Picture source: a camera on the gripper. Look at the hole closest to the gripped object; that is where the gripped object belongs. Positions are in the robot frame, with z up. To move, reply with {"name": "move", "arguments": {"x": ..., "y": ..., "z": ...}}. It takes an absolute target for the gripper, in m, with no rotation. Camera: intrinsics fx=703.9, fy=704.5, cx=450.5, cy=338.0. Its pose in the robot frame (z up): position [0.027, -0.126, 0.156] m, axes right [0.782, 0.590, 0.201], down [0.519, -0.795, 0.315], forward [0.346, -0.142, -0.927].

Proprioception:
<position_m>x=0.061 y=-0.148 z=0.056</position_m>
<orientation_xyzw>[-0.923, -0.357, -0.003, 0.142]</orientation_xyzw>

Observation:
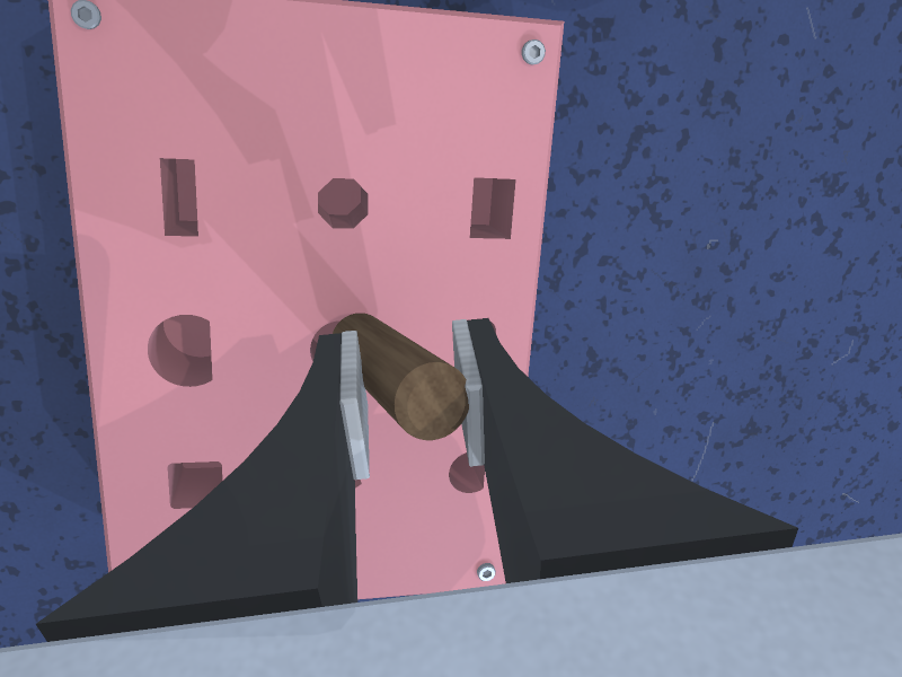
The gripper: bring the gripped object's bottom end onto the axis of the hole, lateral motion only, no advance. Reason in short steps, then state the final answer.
Now at x=0.061 y=-0.148 z=0.056
Move by x=-0.001 y=-0.004 z=0.000
x: 0.061 - 0.001 = 0.060
y: -0.148 - 0.004 = -0.152
z: 0.056 + 0.000 = 0.056
Answer: {"name": "move", "arguments": {"x": 0.060, "y": -0.152, "z": 0.056}}
